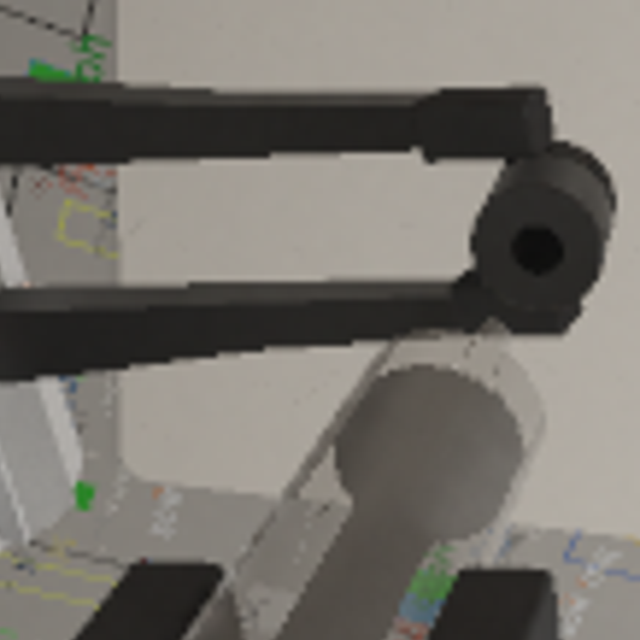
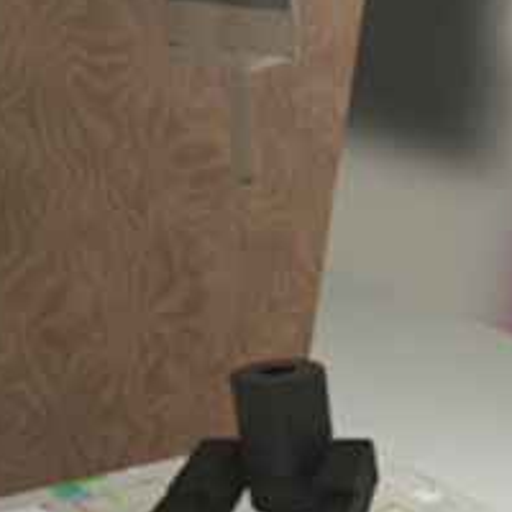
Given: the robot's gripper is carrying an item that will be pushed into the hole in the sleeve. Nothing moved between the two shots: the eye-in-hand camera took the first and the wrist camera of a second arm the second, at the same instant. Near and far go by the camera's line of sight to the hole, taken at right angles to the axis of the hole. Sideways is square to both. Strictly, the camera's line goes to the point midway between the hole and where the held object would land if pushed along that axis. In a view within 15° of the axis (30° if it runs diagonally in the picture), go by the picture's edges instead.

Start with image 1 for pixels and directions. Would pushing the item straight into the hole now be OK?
Not yet. Swing the item's rear end 3.6° to the right and 8.2° toward the viewer, pivoting on its tip. Move the item 1.2 mm to the right. Then guide it straight in.
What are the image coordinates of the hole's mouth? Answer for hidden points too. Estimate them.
(537, 250)
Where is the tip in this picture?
(496, 334)
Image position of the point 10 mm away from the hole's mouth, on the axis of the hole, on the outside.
(530, 270)
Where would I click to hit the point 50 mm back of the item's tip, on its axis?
(378, 550)
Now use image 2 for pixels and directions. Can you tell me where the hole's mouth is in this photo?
(277, 370)
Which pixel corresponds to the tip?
(247, 180)
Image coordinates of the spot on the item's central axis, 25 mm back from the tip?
(232, 24)
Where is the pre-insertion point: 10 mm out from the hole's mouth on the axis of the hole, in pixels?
(271, 322)
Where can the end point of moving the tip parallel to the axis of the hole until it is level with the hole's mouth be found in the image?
(275, 372)
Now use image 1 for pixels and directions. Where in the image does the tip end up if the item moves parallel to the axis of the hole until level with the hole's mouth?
(528, 250)
